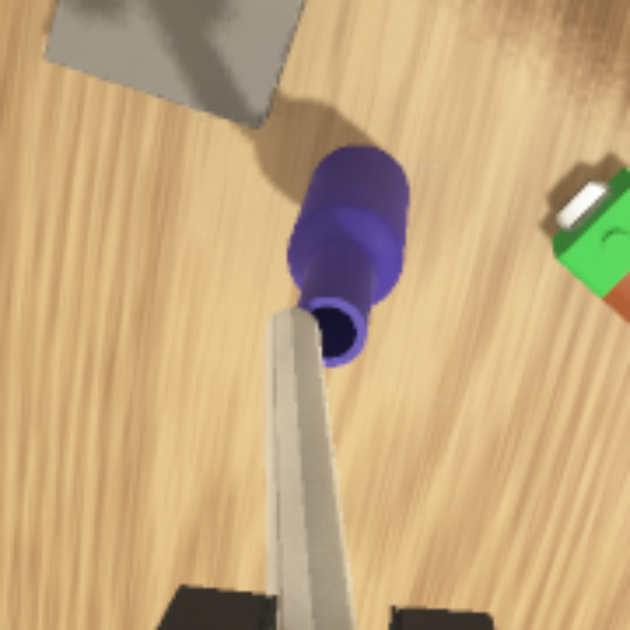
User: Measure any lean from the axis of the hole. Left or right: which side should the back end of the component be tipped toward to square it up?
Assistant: Left
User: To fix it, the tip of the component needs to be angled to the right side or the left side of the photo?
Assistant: It needs to be angled to the right side.
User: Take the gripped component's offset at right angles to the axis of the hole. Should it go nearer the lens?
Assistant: No
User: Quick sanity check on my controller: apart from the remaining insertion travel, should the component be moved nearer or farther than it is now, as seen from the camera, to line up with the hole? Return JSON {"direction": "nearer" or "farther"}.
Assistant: {"direction": "farther"}
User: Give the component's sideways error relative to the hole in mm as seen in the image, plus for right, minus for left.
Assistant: -7 mm
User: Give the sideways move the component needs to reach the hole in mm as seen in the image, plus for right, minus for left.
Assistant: +7 mm
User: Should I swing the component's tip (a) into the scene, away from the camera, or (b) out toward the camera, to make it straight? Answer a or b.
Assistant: b
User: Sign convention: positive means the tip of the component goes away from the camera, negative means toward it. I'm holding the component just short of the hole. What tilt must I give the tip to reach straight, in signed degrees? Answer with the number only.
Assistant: -5
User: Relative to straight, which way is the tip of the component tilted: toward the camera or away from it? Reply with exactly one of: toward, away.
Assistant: away
